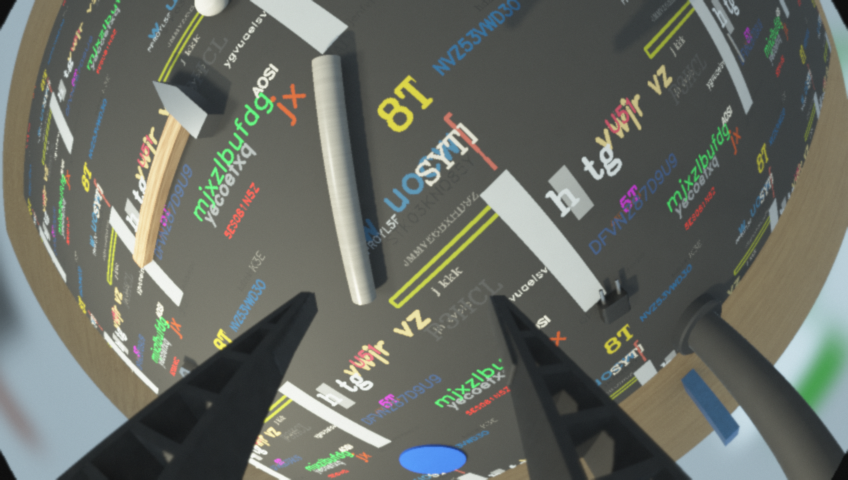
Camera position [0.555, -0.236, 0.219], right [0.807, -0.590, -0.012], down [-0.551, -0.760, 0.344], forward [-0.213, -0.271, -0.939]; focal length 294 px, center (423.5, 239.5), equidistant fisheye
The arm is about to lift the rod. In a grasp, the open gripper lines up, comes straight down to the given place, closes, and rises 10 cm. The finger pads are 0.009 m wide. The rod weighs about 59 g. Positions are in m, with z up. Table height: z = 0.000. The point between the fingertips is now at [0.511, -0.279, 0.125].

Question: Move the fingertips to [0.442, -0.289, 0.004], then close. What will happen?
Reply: It's held firmly, and lifts cleanly.
